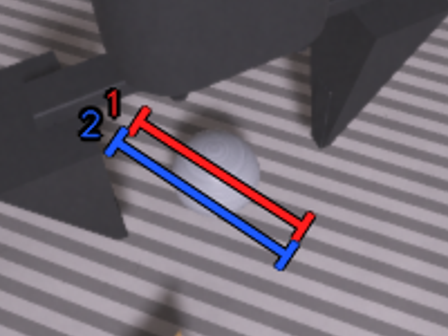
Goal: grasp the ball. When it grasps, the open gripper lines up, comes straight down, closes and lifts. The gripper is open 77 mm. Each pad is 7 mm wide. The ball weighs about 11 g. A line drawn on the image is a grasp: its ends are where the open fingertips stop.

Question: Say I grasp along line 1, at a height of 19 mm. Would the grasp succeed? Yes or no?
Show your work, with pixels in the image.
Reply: Open fingertips: (138, 121) and (303, 227)
Way in: clear.
The fingers overlap it by 14 mm from their tips.
Width at the pads: 31 mm
Once gripped, the pads press on it about 10° from head-on.
Weight: about 11 g
Center of mass: (216, 173), 0 mm horizontally from the middle of where it's gripped
The pads can hold that.
Answer: Yes
